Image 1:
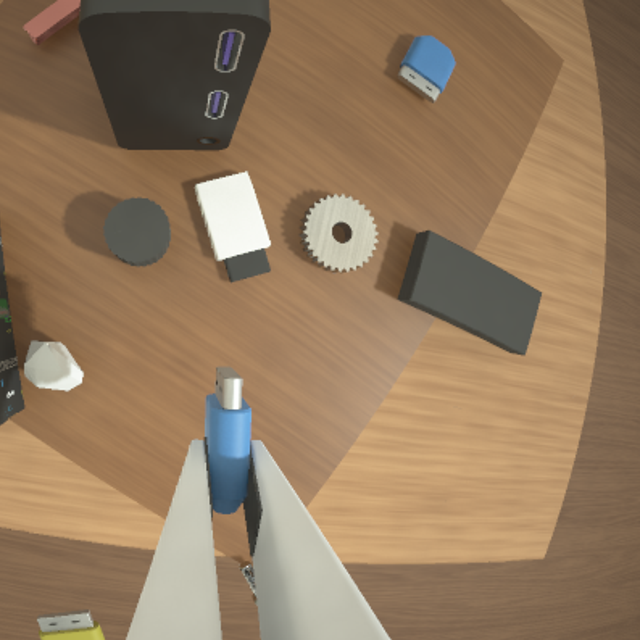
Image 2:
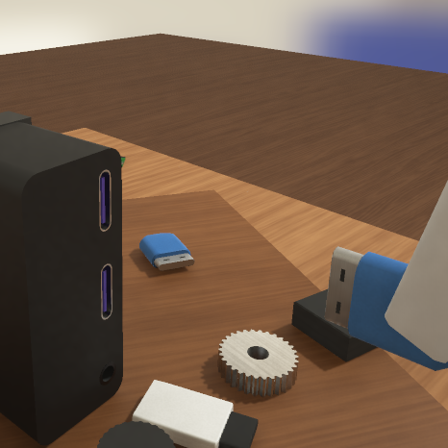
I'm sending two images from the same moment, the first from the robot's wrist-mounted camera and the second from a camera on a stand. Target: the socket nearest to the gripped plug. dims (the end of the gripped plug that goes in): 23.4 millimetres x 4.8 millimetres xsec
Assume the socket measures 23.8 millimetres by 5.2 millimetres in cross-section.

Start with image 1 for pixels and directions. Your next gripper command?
It's lined up and straight, so slide it straight in.
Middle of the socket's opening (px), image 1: (228, 52)
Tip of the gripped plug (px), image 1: (228, 371)
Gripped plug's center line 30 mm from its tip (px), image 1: (224, 481)
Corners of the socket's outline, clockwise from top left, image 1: (222, 30), (243, 32), (232, 70), (215, 70)
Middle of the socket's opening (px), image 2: (105, 201)
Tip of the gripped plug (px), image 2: (331, 283)
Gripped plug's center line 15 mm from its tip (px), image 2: (385, 303)
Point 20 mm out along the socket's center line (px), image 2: (145, 215)
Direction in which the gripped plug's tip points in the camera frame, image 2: [-0.73, -0.22, 0.64]
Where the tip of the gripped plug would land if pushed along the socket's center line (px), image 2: (105, 200)
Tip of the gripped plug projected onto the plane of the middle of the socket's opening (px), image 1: (228, 52)
